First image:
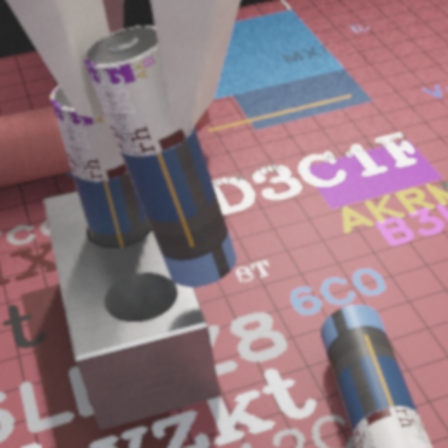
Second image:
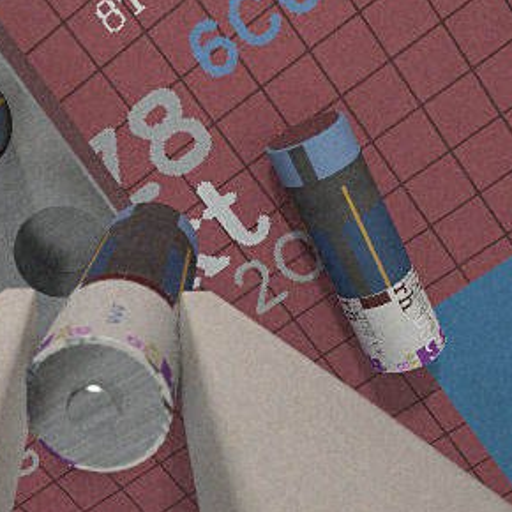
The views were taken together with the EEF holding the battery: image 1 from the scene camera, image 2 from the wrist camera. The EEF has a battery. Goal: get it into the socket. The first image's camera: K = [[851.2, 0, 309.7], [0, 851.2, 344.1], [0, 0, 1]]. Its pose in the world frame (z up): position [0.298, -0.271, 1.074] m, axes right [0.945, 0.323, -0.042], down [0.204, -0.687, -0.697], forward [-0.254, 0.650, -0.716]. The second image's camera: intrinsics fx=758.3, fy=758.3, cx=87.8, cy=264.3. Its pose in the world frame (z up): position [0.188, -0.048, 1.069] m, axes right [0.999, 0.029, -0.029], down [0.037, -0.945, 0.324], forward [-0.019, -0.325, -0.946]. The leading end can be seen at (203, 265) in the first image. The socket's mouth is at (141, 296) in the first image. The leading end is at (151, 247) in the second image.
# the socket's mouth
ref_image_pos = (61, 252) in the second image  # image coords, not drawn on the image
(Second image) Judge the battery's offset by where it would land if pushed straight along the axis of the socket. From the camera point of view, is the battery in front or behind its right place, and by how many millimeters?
In front, 6.0 mm
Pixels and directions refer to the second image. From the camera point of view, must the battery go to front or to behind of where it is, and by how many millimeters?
To behind, 6.0 mm
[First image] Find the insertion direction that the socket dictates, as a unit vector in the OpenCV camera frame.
[0.04, 0.70, 0.72]
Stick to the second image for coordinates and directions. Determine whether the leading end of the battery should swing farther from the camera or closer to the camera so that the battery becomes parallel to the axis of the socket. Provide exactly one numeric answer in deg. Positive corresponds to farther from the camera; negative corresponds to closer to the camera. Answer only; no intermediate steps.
1
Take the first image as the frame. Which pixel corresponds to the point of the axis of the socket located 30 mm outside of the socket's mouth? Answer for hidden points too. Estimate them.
(121, 219)
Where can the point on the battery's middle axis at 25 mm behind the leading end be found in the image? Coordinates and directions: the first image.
(178, 196)
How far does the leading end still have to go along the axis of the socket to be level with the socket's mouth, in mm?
12.6 mm
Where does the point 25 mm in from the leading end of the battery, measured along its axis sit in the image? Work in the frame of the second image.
(136, 288)
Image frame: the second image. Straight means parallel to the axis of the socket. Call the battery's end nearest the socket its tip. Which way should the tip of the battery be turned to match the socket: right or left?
Left
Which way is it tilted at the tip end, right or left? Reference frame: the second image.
right
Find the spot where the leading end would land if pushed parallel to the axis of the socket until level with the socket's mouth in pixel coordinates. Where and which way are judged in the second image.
(148, 231)
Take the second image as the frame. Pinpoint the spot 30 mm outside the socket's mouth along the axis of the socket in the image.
(52, 298)
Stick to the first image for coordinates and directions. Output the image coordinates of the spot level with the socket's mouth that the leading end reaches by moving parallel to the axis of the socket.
(208, 296)
